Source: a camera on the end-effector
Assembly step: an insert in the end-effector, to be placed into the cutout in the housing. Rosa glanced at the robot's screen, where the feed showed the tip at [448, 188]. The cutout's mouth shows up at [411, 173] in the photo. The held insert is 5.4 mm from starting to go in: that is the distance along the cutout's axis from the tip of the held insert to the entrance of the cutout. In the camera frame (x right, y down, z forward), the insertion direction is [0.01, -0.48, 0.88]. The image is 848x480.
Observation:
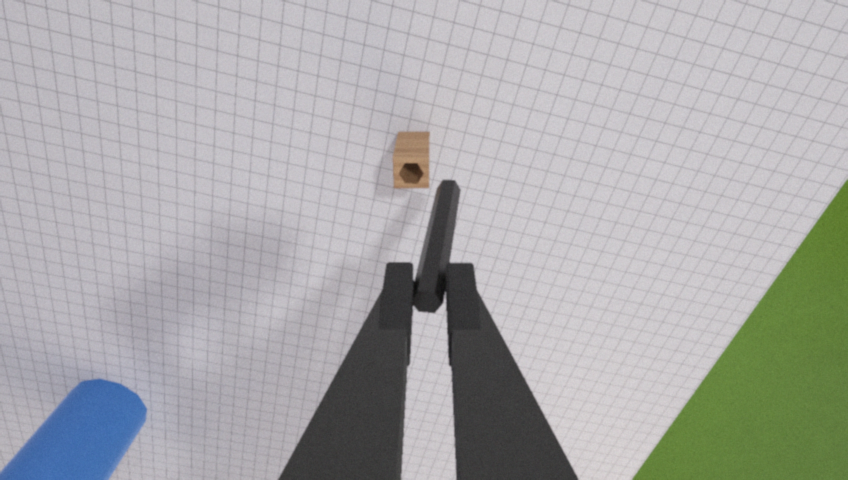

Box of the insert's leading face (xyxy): [437, 178, 460, 198]
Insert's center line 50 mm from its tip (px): [434, 259]
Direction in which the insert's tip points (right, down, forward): [0.14, -0.56, 0.82]

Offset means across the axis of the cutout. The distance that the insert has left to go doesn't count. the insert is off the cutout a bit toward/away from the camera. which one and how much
away, 4.6 mm
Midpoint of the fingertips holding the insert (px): [429, 279]
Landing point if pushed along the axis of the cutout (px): [448, 183]

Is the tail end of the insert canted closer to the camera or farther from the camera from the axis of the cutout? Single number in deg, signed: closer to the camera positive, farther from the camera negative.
-6

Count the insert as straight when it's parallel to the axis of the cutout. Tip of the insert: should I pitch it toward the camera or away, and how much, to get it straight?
Away, 6°
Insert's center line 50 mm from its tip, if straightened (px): [453, 247]
